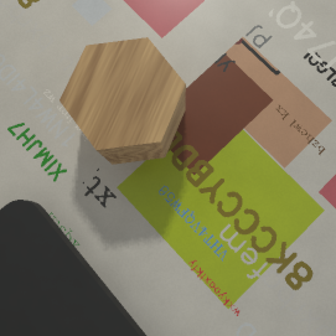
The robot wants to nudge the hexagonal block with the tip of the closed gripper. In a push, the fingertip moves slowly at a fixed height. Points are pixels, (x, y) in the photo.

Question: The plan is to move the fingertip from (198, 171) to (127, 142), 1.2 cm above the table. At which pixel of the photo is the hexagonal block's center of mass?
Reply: (128, 105)

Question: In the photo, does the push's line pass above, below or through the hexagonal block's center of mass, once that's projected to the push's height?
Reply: Below it

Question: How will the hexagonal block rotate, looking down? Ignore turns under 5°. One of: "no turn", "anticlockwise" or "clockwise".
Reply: clockwise
